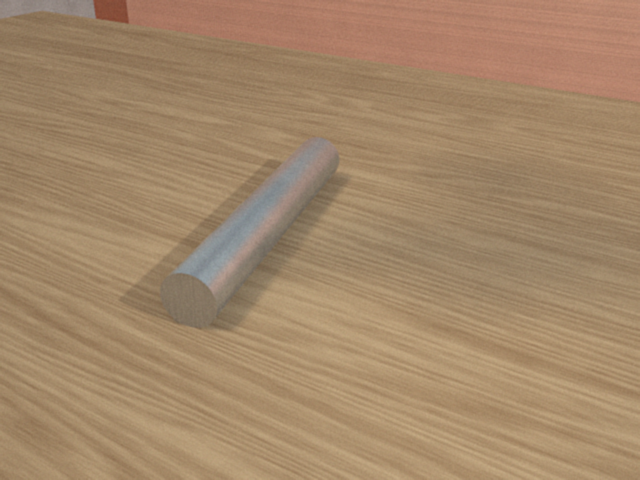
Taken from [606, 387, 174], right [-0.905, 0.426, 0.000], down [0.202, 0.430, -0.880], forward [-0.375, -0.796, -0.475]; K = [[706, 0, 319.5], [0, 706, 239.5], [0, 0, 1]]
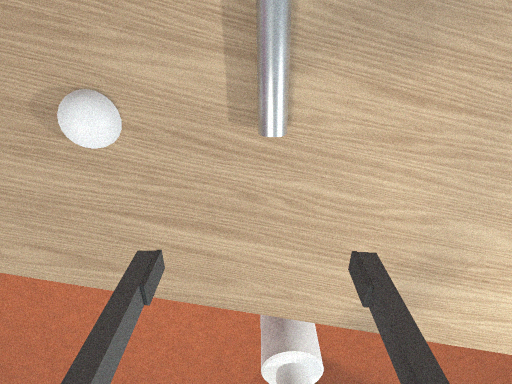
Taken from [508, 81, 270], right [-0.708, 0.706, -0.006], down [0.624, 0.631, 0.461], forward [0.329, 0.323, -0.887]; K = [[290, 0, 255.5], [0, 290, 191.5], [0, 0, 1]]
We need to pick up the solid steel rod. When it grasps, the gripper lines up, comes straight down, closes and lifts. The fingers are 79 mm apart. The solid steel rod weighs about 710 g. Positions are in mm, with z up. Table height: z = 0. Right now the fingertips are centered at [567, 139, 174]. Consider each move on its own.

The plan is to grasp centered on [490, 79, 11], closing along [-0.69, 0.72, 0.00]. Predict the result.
It's held firmly, and lifts cleanly.

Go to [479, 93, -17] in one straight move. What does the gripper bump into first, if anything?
The table
